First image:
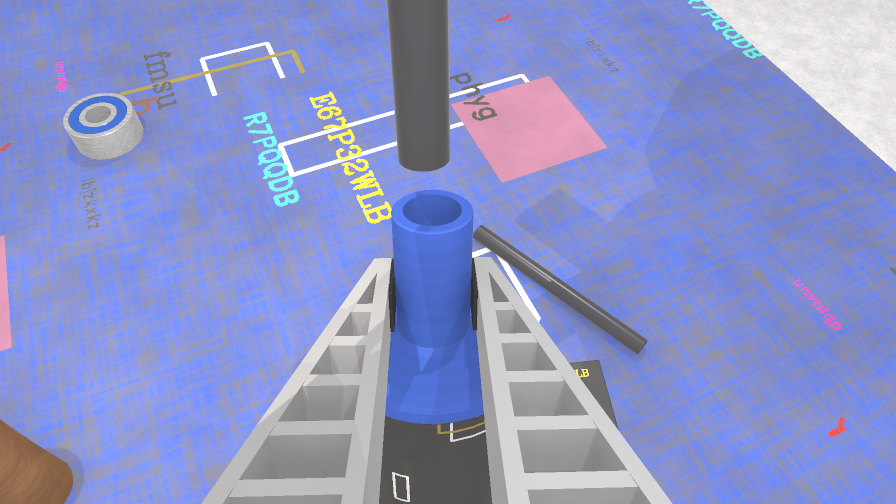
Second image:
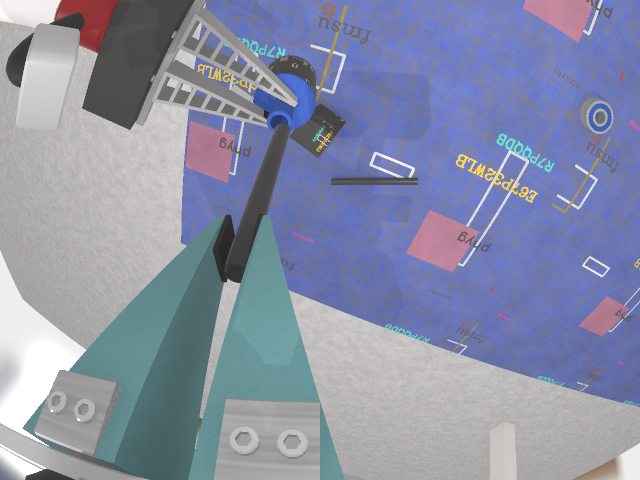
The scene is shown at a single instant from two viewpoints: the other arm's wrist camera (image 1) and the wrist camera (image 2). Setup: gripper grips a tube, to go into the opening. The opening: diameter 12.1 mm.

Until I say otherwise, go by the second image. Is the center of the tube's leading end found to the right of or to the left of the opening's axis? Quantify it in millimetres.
right, 3.5 mm
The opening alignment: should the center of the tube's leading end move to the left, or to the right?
left
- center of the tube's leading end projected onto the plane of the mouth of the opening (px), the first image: (424, 201)
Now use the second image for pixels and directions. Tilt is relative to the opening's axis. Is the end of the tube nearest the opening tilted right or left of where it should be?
right
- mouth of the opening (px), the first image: (432, 209)
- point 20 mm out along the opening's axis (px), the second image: (275, 136)
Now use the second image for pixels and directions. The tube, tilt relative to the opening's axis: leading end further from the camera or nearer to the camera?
further
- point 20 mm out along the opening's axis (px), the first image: (431, 118)
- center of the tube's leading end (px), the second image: (282, 130)
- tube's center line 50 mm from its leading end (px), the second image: (269, 169)
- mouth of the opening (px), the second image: (279, 122)
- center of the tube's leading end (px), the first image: (424, 157)
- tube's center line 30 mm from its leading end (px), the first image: (417, 4)
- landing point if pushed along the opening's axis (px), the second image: (284, 123)
